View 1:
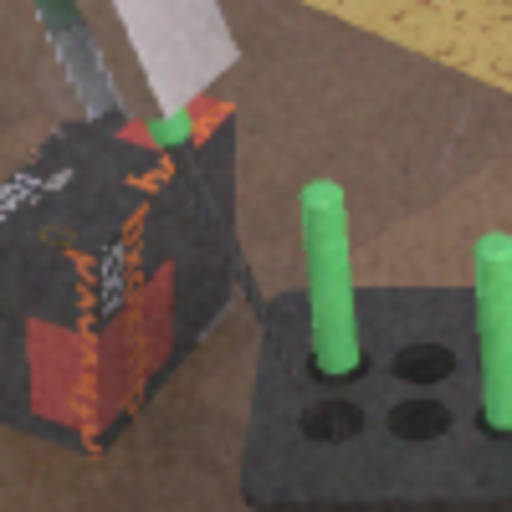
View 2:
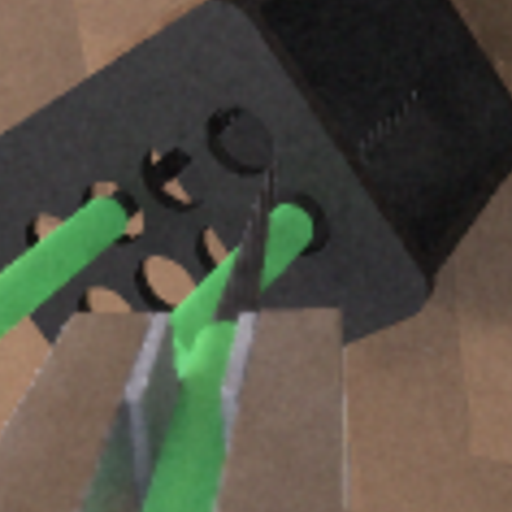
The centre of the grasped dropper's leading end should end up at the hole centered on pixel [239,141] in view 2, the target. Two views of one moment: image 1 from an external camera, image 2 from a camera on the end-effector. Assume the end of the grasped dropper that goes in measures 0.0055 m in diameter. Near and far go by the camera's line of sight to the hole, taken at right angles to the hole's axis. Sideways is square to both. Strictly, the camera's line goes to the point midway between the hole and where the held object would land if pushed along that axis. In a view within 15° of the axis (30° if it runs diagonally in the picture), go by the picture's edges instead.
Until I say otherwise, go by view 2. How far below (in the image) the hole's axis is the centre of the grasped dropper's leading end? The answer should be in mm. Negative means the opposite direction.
+6.1

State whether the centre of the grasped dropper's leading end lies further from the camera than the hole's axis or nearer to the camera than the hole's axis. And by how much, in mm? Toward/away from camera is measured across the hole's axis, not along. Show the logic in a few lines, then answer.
View 2: tip at (275, 164), hole at (239, 141)
View 1: tip at (297, 386), hole at (331, 420)
Let g be the gap along the axis, d the offset away from view 2's camera, and s the offset downward in view 2
s ≈ 6.1 mm
In view 2 it looks -1.8 mm out along the axis: 0.63 g + 0.77 d - 0.02 s = -1.8
In view 1 it looks -5.2 mm across the axis (right is positive): 1.0 d - 0.04 s = -5.2
Solving: g = 3.4 mm, d = -5.0 mm
Final answer: Nearer, 5.0 mm

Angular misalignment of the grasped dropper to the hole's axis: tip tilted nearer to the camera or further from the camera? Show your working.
Tip at (275, 164)
50 mm back along its center line: (228, 341)
If it were straight, that would be at (76, 351)
The difference has a component of 93.7 px nearer to the camera
At about 6.15 px/mm, that's 93.7 / 6.15 = 15.2 mm
Its tail end leans asin(15.2 / 50) = 18° that way, so its tip points further from the camera
Final answer: Further
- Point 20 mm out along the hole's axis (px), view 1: (322, 329)
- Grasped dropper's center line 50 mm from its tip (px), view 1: (177, 142)
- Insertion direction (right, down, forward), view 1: [0.07, 0.83, 0.55]
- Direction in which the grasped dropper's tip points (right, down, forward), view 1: [0.39, 0.85, 0.35]
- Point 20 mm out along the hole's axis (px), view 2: (169, 202)
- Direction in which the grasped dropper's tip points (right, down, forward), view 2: [-0.03, -0.38, 0.92]
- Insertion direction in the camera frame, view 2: [0.34, -0.41, 0.84]
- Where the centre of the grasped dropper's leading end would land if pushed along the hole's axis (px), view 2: (286, 154)
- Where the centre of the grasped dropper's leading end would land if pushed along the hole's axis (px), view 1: (299, 401)
